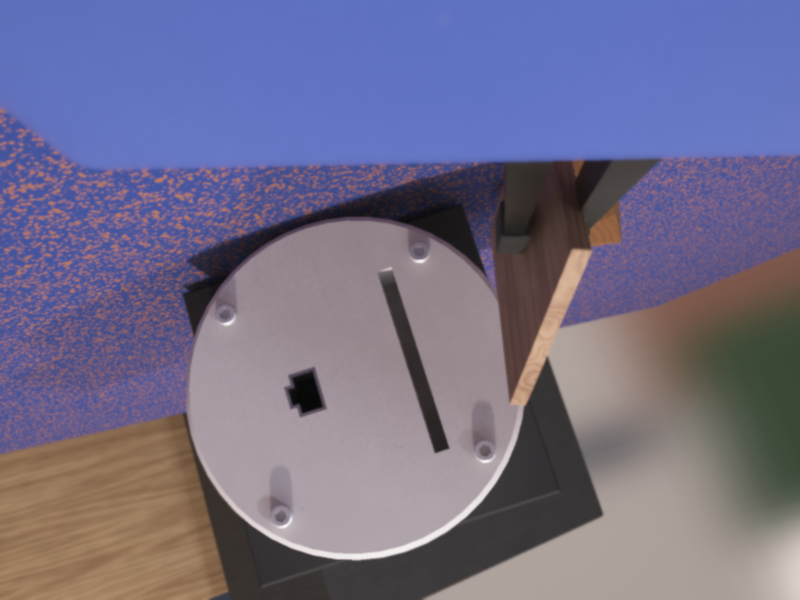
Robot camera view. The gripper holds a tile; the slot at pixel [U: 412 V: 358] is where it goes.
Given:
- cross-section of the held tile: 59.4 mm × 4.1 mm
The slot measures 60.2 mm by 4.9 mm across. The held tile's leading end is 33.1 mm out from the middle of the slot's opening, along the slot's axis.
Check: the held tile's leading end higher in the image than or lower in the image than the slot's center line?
Higher
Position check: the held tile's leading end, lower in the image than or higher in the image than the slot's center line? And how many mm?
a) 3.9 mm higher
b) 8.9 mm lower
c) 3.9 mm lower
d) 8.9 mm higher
d
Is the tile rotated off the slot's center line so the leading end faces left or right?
Left
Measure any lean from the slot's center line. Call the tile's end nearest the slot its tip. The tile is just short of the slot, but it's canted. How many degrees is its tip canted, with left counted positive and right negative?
+9°
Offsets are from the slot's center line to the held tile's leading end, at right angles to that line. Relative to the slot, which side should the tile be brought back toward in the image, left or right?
Left
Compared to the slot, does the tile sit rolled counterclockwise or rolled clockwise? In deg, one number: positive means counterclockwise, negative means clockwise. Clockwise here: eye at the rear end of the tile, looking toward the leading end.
-17
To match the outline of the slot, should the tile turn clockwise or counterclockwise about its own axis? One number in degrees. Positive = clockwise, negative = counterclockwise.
-17
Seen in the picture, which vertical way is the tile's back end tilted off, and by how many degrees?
Up, 28°
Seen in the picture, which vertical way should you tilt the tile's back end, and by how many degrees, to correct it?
Down, 28°
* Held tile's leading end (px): [506, 311]
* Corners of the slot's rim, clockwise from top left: [377, 271], [391, 267], [449, 448], [434, 453]
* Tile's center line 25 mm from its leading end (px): [526, 250]
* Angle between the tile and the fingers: 30 deg
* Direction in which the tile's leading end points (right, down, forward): [-0.10, 0.62, 0.78]
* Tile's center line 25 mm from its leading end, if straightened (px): [512, 295]
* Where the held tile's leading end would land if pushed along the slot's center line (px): [499, 329]
